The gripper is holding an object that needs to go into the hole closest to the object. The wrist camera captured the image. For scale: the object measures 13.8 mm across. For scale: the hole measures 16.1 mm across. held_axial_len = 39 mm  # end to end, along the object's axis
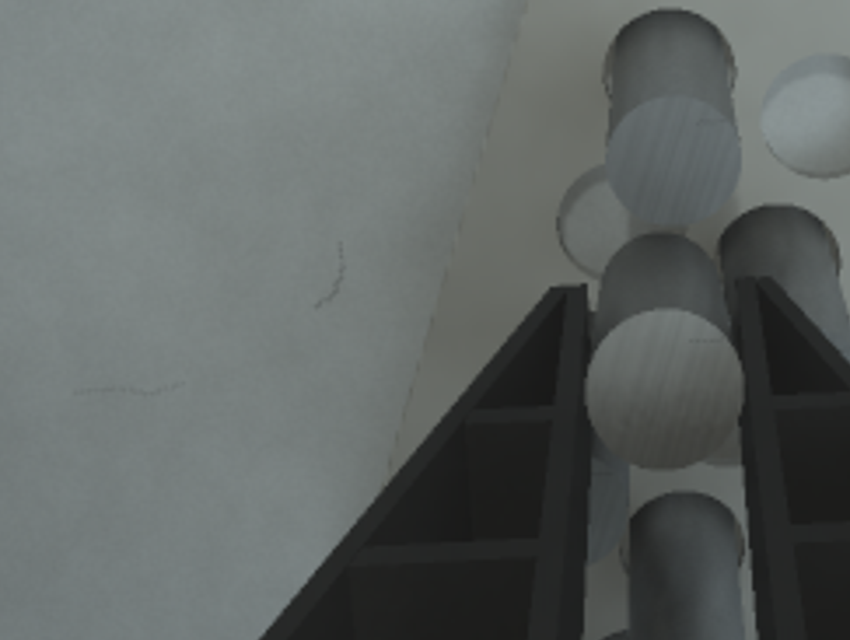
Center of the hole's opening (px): [622, 223]
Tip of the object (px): [660, 293]
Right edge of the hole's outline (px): [687, 223]
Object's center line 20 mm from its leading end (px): [662, 336]
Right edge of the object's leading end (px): [721, 293]
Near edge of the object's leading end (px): [661, 232]
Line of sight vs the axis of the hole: 23°
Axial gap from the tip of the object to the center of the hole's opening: 15.8 mm
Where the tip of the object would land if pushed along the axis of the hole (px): [659, 237]
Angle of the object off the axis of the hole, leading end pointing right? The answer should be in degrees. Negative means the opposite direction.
0
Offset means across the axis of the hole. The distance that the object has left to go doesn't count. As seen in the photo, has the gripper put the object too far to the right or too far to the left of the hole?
It has put it too far to the right.
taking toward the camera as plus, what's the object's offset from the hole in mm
-1.9 mm
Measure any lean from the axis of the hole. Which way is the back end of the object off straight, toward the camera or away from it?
Toward the camera, by 13°.
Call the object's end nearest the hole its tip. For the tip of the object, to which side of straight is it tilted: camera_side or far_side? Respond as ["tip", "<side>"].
["tip", "far_side"]
